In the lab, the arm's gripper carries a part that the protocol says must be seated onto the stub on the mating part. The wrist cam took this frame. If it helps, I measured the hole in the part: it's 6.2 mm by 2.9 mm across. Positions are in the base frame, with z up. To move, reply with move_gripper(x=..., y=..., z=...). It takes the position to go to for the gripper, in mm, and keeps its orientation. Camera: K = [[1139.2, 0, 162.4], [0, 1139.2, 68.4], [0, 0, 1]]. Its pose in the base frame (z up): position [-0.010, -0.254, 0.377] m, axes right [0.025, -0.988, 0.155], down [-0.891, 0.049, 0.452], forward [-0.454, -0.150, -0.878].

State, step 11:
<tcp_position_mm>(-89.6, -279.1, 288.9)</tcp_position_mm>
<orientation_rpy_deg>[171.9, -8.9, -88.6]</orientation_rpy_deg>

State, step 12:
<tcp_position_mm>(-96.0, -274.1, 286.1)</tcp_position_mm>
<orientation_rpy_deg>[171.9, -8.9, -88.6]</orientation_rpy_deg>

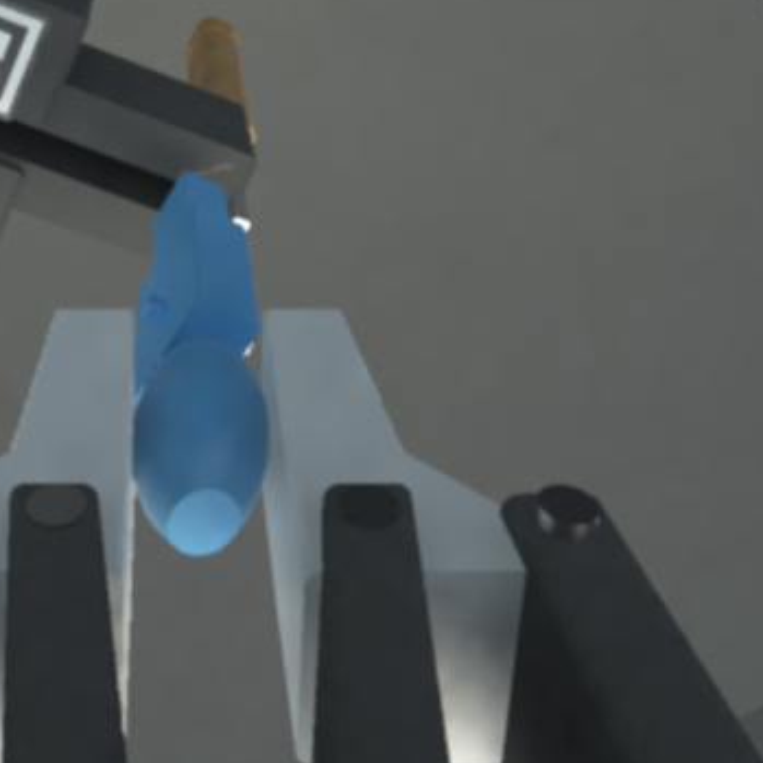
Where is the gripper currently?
(-96.0, -274.1, 286.1)
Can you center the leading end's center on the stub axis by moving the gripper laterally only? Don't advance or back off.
move_gripper(x=-101.5, y=-281.0, z=288.0)
